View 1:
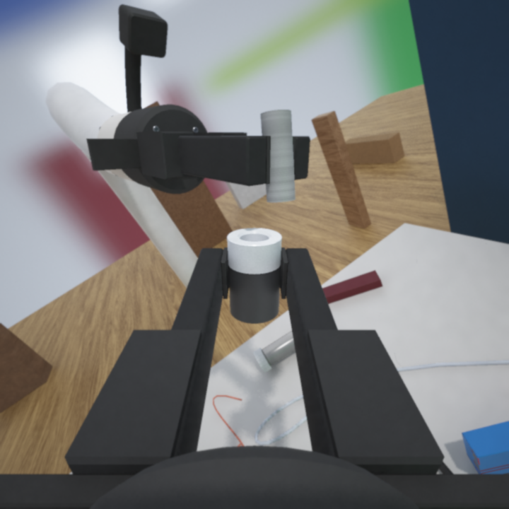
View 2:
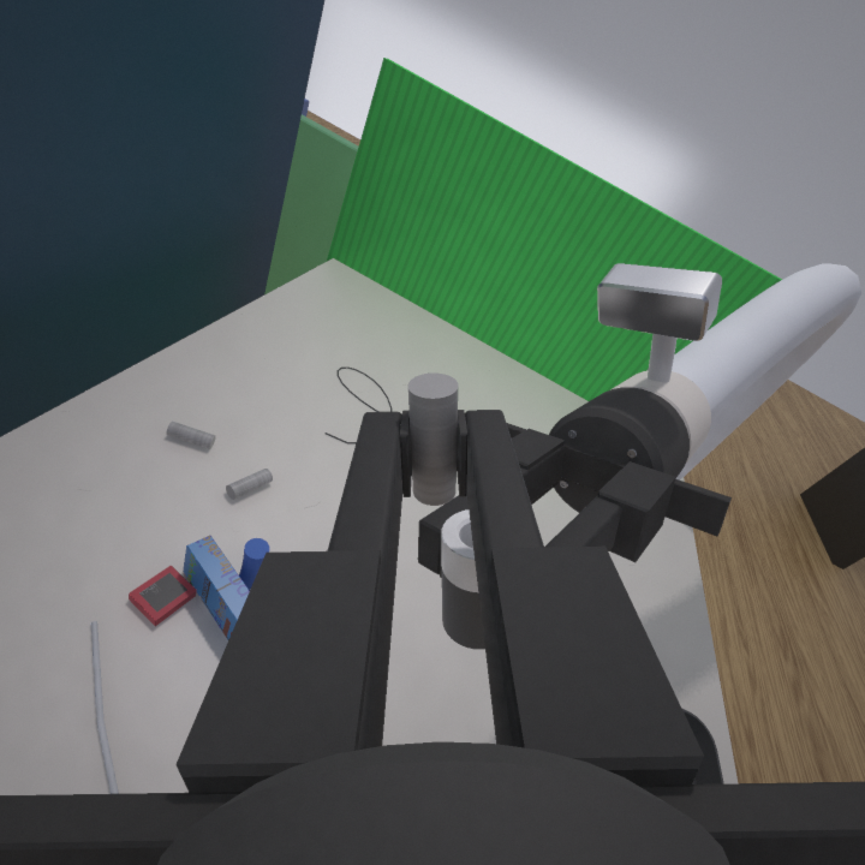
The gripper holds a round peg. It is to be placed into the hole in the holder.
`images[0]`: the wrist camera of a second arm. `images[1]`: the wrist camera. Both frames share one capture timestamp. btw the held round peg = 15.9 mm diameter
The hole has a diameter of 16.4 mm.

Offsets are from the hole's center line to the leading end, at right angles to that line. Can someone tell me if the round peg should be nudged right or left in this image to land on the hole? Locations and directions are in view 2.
It should be nudged right.
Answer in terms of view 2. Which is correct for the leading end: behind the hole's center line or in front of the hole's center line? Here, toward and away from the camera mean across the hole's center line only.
behind
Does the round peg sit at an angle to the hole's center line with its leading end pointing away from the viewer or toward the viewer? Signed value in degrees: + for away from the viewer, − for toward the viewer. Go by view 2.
7
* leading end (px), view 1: [281, 200]
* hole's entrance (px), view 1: [254, 235]
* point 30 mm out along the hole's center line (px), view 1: [254, 180]
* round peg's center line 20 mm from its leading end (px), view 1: [278, 163]
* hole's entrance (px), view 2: [480, 532]
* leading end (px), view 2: [434, 490]
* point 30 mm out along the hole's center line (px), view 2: [483, 465]
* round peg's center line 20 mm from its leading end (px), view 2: [433, 447]
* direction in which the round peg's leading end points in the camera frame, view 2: [0.01, 0.81, 0.59]
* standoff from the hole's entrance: 17.8 mm
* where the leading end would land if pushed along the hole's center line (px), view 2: [435, 528]
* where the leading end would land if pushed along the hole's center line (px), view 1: [280, 230]
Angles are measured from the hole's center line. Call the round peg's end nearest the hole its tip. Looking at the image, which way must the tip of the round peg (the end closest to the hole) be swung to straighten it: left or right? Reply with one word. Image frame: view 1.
left
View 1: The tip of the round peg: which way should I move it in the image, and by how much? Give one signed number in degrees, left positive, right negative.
5°
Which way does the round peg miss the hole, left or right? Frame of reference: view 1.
right
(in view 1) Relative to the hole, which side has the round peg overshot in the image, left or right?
Right
